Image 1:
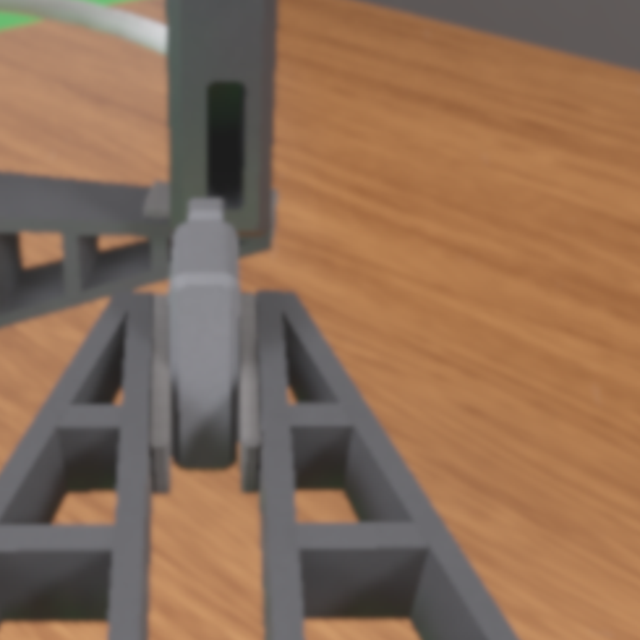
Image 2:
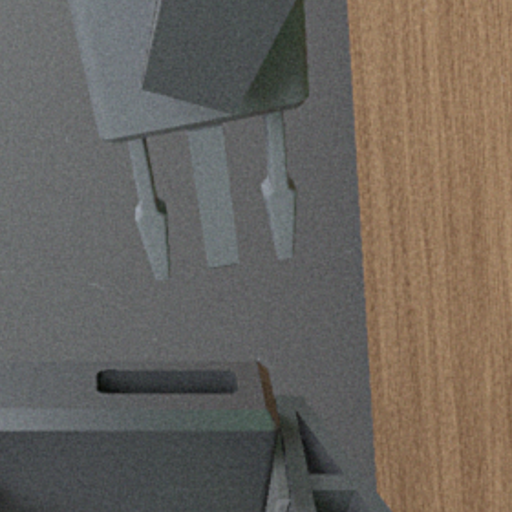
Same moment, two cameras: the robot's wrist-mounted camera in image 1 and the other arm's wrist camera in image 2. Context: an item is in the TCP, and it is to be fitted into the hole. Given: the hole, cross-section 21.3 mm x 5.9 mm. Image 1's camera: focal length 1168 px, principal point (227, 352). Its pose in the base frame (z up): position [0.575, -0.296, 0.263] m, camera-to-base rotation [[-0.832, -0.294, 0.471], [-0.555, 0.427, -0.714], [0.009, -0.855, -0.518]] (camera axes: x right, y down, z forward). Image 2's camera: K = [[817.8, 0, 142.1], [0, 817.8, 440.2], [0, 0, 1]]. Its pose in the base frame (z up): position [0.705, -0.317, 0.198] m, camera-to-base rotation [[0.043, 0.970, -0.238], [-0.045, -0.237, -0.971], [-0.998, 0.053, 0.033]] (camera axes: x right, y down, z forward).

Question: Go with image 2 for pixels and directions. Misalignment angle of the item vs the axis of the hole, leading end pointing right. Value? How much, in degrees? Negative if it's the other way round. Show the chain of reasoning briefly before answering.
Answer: Leading end at (222, 260)
10 mm back along its center line: (212, 188)
If it were straight, that would be at (228, 187)
The difference has a component of 16.2 px left
At about 8.2 px/mm, that's 16.2 / 8.2 = 2.0 mm
Its tail end leans asin(2.0 / 10) = 12° that way, so its leading end points right
Answer: 12

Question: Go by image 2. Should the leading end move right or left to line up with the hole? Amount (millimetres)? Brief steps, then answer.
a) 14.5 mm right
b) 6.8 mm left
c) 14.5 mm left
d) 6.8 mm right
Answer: Leading end at (222, 260), hole at (166, 381)
Gap along the axis ≈ 22.2 mm
Pushed straight in, it lands at (211, 393)
Its miss has a component of 45.3 px right
Scale that way ≈ 6.69 px/mm
Offset = 45.3 / 6.69 = 6.8 mm
Answer: b

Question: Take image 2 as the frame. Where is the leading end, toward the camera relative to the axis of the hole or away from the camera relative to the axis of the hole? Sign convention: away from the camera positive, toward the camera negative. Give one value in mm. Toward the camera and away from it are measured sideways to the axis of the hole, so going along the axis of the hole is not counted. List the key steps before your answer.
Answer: Image 2: leading end at (222, 260), hole at (166, 381)
Image 1: leading end at (206, 261), hole at (225, 148)
Let g be the gap along the axis, d the offset away from image 2's camera, and s the offset to the right in image 2
s ≈ 6.8 mm
In image 2 it looks 16.1 mm out along the axis: 0.79 g + 0.61 d - 0.02 s = 16.1
In image 1 it looks -3.1 mm across the axis (right is positive): 0.99 d - 0.13 s = -3.1
Solving: g = 22.3 mm, d = -2.2 mm
Answer: -2.2

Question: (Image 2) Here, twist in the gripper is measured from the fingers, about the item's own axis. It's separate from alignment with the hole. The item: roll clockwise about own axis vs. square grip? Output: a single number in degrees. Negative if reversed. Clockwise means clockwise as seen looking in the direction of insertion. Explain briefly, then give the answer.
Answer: Across its leading end, its midline runs from (155, 271) to (291, 248)
Square in the fingers, that would run from (155, 271) to (291, 248)
So it's rolled about 0°
Answer: 0
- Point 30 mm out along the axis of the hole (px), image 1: (228, 249)
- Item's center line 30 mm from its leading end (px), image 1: (205, 348)
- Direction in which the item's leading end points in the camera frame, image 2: [0.19, 0.73, 0.66]
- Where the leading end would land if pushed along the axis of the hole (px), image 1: (206, 187)
